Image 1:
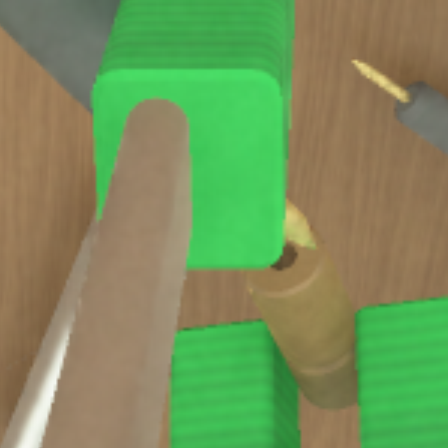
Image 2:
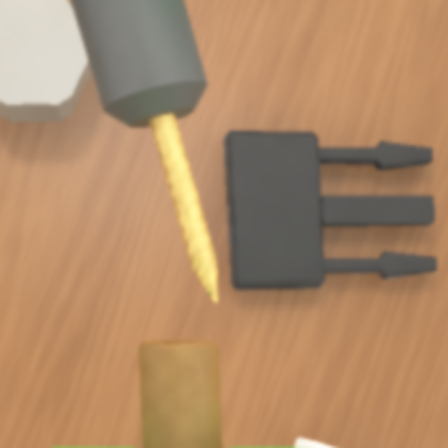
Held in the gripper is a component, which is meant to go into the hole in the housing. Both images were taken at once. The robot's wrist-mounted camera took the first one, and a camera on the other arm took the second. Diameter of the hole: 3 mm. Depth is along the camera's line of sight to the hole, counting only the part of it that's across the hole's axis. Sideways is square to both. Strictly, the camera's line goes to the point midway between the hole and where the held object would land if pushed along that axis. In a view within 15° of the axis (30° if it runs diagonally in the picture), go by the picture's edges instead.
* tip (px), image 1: [314, 248]
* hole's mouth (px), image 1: [281, 256]
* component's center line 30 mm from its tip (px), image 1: [132, 60]
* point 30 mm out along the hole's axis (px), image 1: [187, 60]
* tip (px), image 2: [215, 301]
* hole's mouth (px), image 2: [179, 341]
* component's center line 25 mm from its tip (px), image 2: [142, 51]
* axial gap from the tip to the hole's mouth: 0.0042 m
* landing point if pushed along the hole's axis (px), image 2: [216, 343]
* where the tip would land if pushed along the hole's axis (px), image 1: [325, 272]
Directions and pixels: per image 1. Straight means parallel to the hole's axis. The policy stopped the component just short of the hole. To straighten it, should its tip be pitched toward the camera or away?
Its tip should be pitched away from the camera.
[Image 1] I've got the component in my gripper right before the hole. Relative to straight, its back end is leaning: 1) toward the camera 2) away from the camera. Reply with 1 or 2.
2
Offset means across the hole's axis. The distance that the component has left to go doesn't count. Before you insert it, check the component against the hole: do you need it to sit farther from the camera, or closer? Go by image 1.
Farther
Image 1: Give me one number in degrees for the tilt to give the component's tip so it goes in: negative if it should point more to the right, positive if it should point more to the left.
+13.6°
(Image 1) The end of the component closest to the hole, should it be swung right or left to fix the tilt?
It should be swung left.
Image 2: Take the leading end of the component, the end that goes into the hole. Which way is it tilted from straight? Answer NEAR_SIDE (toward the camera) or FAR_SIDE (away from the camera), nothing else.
NEAR_SIDE
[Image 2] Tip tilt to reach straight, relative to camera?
3.4° away from the camera.
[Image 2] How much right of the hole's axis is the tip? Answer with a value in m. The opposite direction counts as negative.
0.0039
